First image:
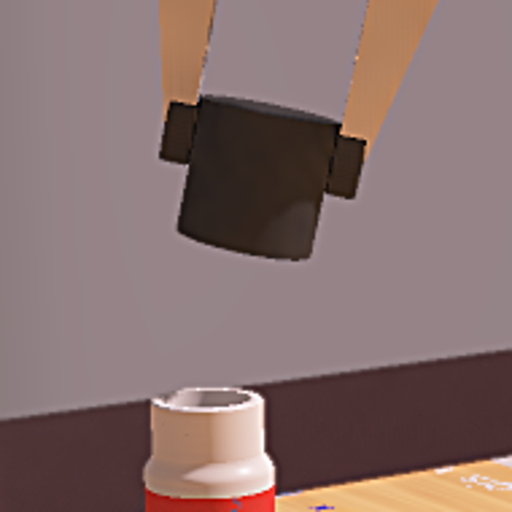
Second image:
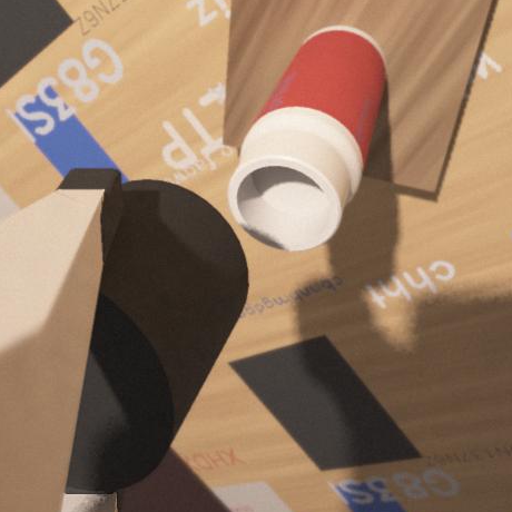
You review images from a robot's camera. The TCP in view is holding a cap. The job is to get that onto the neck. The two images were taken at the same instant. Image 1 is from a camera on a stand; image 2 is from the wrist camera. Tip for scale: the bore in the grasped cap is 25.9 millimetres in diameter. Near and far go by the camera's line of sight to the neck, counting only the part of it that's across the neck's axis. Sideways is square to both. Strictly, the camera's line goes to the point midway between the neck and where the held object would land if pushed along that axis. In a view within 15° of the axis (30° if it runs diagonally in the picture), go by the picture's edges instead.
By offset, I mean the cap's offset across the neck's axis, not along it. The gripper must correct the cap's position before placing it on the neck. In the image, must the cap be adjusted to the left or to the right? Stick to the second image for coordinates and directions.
To the right

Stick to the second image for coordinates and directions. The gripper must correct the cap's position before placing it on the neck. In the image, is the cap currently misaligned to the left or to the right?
To the left

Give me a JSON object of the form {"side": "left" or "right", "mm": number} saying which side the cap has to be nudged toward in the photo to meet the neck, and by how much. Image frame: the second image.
{"side": "right", "mm": 14.9}

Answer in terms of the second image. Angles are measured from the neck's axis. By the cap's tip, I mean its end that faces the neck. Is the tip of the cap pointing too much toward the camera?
No

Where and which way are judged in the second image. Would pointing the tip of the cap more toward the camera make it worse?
No

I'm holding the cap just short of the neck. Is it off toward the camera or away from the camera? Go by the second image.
It's off toward the camera.

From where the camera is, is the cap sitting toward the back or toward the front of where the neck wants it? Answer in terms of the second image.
front

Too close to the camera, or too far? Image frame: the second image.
Too close.
